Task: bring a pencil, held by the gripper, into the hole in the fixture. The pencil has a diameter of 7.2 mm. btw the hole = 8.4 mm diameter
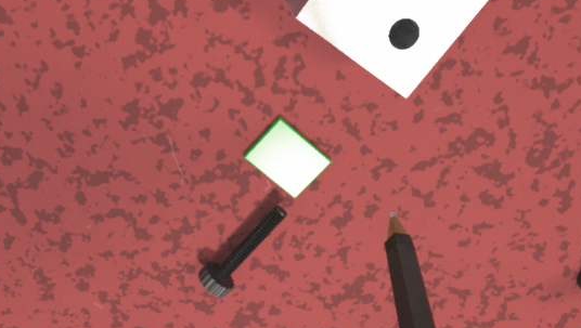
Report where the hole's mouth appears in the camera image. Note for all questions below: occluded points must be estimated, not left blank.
(404,34)

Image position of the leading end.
(392,212)

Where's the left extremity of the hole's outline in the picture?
(388,34)

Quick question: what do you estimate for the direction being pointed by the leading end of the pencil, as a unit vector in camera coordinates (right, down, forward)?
[0.13, -0.45, 0.88]

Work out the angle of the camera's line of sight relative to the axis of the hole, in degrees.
18.3°

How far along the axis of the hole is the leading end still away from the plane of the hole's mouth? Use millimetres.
19 mm

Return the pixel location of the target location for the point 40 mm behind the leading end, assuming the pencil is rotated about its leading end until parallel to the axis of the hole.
(438,301)

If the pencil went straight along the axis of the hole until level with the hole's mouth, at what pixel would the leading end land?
(377,183)

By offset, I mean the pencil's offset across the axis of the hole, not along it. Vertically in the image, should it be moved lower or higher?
Higher

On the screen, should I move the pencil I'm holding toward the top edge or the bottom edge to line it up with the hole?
top

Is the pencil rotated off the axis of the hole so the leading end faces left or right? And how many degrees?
right, 7.7°

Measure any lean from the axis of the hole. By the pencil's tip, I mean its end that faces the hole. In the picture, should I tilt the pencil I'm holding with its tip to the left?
Yes

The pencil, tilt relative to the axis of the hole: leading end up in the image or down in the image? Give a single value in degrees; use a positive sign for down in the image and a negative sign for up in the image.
-0.7

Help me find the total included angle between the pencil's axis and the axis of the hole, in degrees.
7.7°
